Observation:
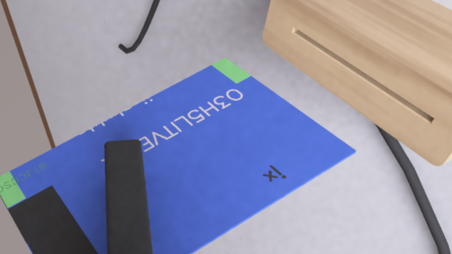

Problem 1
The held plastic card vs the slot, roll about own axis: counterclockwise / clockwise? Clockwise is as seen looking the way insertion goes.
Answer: counterclockwise

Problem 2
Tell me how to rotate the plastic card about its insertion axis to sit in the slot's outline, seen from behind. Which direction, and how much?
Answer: Clockwise, 3 degrees

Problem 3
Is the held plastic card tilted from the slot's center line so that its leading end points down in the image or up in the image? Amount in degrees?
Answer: up, 4 deg

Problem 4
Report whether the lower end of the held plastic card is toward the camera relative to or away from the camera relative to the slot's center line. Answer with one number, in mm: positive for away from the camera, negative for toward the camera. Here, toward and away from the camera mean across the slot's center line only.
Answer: 0.4

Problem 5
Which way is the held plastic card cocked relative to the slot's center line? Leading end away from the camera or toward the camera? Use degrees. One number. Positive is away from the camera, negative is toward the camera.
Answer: -5

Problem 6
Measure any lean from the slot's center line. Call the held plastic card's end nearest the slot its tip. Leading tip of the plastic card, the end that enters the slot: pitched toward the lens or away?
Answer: Toward the lens

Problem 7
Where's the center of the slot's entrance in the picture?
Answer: (355, 70)

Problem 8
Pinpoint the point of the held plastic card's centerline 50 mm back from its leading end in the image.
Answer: (142, 179)

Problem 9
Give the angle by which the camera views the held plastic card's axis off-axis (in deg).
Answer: 56 deg

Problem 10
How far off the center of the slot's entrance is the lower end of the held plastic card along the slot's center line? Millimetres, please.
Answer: 28.7 mm

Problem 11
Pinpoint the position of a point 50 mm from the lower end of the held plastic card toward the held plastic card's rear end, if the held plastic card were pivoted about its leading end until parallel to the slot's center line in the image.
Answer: (141, 164)

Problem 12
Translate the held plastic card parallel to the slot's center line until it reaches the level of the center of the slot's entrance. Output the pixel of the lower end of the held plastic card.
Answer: (352, 67)

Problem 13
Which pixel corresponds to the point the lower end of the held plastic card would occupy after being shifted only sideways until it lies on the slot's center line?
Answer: (285, 102)
